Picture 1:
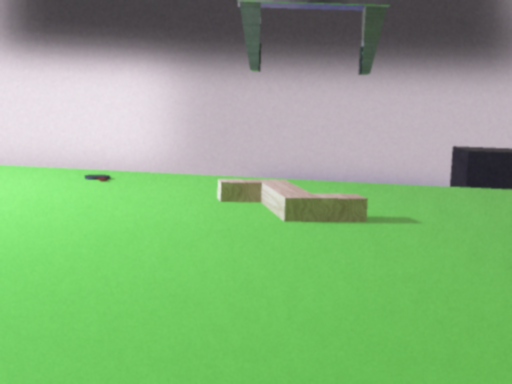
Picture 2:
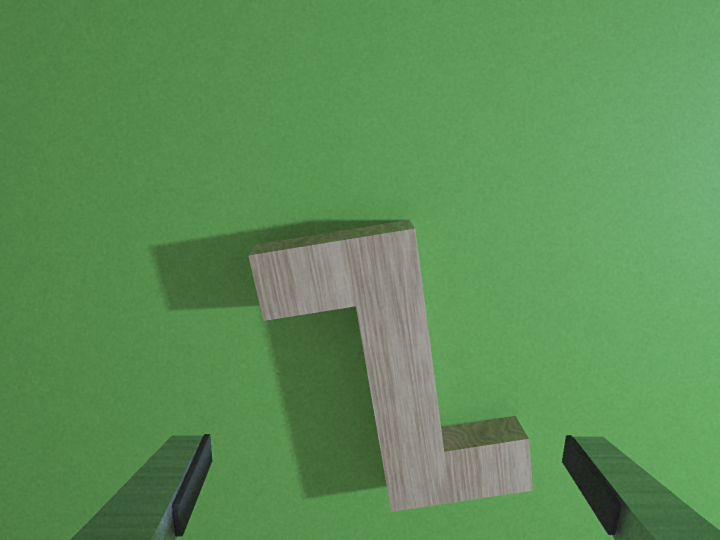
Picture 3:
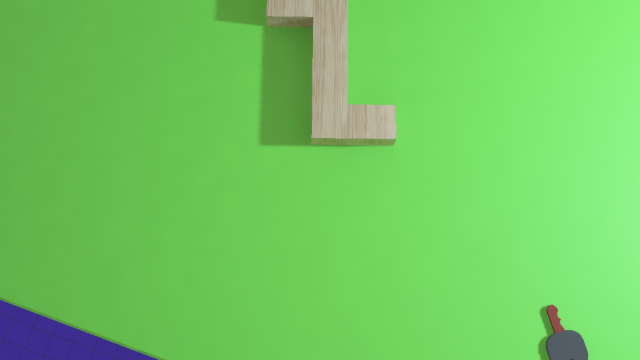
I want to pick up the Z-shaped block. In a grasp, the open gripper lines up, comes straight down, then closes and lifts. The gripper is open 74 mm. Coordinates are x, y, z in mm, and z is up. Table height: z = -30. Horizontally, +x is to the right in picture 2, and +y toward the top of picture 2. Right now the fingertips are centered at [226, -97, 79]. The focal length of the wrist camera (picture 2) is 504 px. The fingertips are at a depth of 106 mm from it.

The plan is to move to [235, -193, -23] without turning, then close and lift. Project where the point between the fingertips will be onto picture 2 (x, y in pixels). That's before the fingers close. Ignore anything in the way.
[386, 489]

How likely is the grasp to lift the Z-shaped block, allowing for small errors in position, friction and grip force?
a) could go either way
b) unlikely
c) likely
b

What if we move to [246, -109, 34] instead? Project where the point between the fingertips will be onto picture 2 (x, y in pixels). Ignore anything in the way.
[440, 387]

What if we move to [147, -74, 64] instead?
[27, 322]
